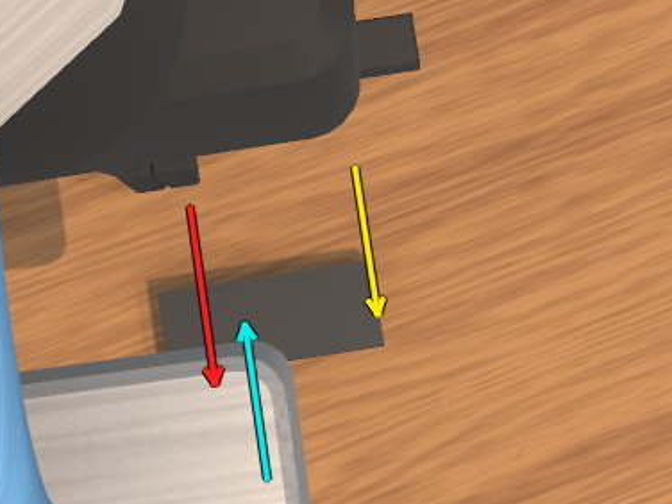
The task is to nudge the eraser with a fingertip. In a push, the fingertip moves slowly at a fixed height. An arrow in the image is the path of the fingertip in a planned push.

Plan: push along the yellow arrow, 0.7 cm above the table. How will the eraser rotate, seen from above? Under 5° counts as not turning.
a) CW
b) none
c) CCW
a
